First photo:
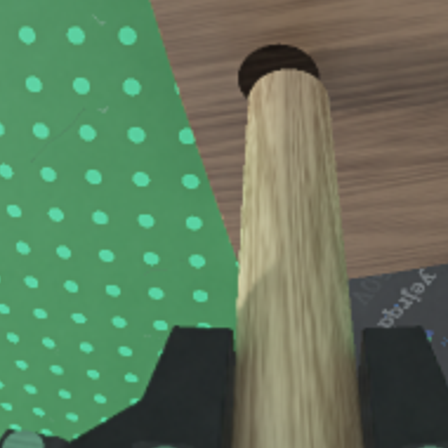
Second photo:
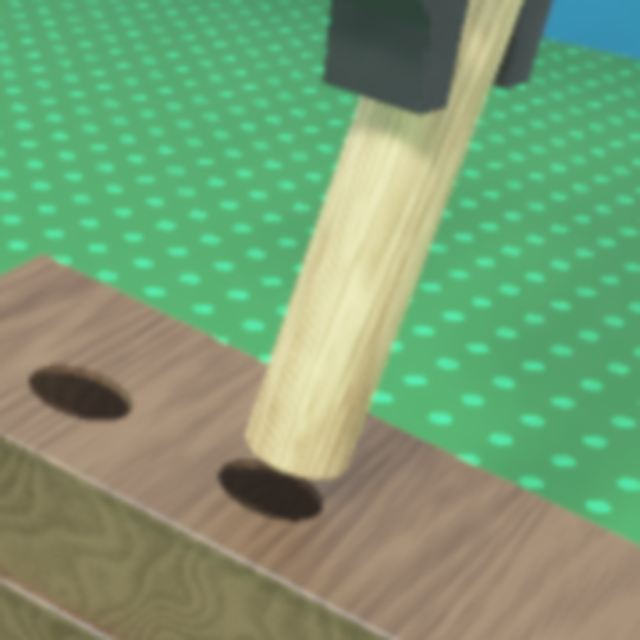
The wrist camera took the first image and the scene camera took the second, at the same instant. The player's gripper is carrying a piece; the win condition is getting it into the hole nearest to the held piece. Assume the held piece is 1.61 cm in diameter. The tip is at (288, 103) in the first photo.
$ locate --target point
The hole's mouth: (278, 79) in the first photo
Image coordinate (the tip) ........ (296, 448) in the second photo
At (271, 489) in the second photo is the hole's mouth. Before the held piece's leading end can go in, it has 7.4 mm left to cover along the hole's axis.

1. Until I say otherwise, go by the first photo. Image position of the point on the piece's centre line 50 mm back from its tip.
(293, 308)
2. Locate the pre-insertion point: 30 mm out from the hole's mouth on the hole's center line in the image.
(278, 176)
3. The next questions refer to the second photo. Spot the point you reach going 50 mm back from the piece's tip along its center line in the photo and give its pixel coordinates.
(404, 149)
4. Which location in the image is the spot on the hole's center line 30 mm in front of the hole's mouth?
(331, 319)
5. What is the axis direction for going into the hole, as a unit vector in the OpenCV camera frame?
[-0.27, 0.84, 0.47]
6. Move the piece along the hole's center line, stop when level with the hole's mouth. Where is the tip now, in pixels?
(282, 488)
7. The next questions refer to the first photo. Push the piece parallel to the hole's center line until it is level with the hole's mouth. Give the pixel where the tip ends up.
(288, 82)
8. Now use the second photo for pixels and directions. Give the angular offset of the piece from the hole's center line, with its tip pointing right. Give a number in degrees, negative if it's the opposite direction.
0.0
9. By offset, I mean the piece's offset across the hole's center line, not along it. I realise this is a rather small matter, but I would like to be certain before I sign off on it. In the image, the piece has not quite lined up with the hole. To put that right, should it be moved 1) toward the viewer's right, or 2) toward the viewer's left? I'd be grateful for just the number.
2
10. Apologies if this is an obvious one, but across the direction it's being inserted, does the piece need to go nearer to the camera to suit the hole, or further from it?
nearer
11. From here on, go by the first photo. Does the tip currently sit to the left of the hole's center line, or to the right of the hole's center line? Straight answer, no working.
right
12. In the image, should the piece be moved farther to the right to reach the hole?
No
